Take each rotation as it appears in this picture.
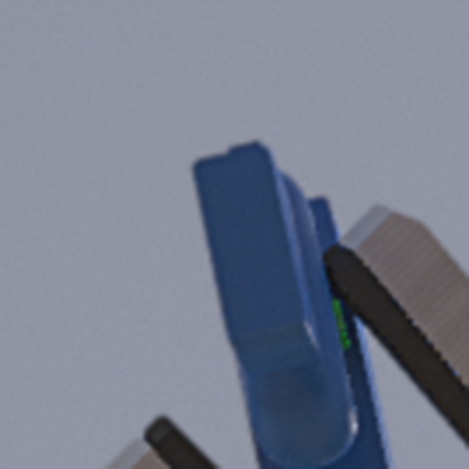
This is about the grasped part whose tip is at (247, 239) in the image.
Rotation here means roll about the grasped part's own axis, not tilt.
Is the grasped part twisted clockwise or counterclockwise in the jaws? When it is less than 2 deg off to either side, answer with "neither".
Clockwise
